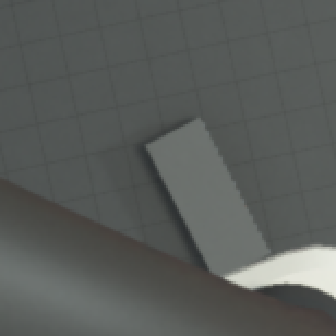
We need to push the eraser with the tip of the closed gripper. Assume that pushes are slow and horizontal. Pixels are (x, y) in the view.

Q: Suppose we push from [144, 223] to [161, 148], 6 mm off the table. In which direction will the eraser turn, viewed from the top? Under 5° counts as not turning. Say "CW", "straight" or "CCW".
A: CW
